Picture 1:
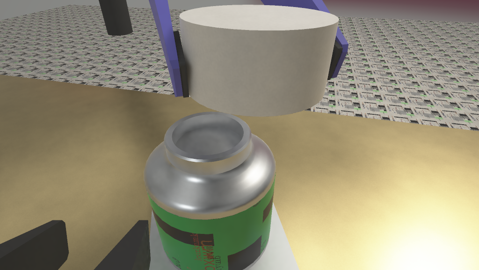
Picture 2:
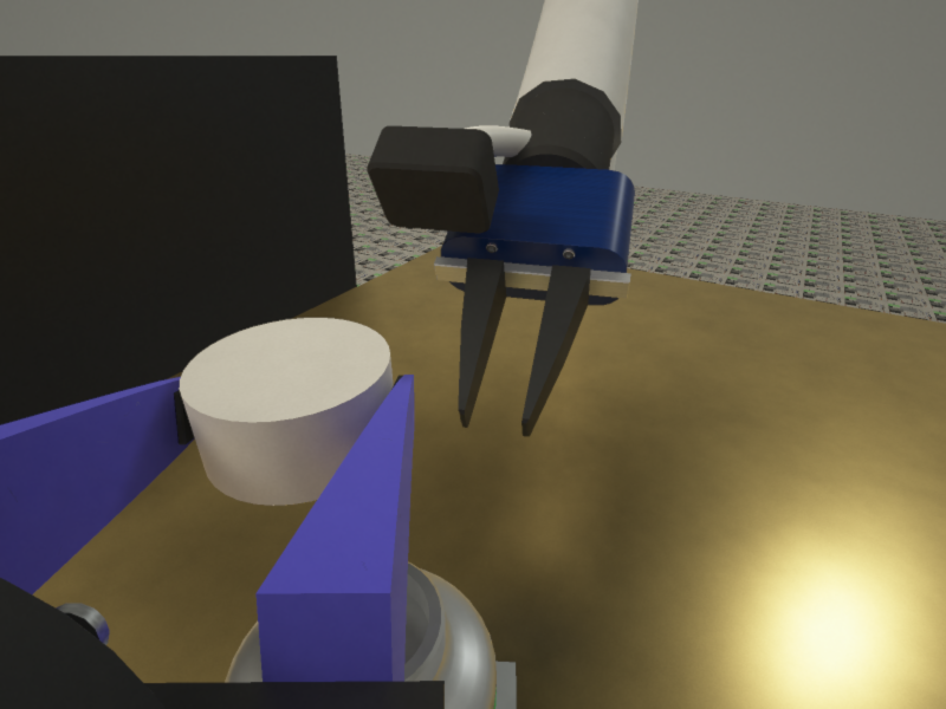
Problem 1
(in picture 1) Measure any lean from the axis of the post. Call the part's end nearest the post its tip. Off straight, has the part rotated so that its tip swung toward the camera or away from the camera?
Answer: Toward the camera

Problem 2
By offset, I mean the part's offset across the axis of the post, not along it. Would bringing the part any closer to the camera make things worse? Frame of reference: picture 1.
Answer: Yes

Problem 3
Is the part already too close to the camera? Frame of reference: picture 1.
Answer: Yes

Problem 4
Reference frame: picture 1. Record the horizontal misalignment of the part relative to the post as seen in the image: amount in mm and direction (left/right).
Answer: 22.7 mm right

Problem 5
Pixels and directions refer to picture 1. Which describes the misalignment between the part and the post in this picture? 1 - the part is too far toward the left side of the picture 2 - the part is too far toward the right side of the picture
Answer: 2

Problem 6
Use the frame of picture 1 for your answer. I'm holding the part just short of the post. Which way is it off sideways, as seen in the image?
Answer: Right.
